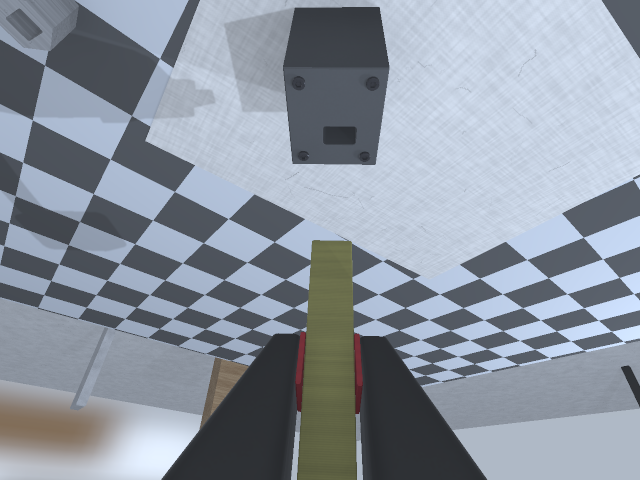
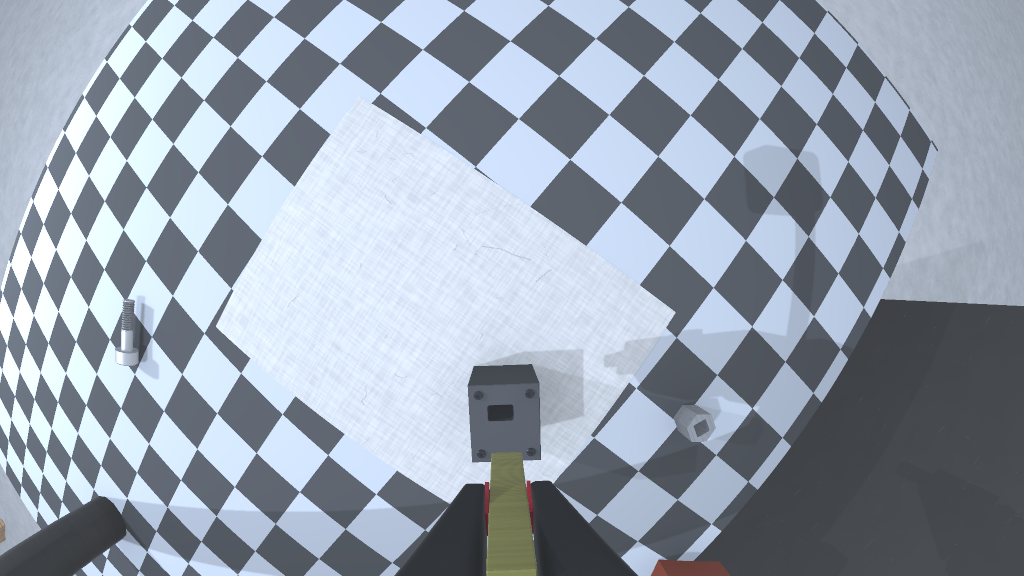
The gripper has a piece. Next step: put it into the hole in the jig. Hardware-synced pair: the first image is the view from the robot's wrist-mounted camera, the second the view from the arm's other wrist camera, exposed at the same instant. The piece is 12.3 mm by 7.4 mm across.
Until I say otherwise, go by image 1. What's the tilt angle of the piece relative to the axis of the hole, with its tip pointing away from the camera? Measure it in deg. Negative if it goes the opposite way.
0
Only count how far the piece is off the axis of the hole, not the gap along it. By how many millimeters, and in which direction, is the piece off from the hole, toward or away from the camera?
2 mm toward the camera
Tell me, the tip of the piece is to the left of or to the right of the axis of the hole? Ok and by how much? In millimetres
left, 2 mm
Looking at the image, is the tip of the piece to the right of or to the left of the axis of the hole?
left
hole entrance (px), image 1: (339, 136)
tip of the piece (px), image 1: (331, 246)
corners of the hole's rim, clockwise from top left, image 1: (322, 126), (356, 126), (355, 144), (322, 144)
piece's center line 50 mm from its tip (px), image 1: (328, 421)
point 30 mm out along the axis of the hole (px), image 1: (339, 185)
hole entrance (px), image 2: (500, 413)
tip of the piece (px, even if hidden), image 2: (506, 460)
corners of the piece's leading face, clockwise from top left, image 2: (492, 453), (520, 452), (521, 466), (493, 467)
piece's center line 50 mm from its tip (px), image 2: (509, 522)
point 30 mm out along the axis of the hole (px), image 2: (500, 431)
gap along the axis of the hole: 60 mm
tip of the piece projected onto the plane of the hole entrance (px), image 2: (505, 416)
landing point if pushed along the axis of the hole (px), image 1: (334, 131)
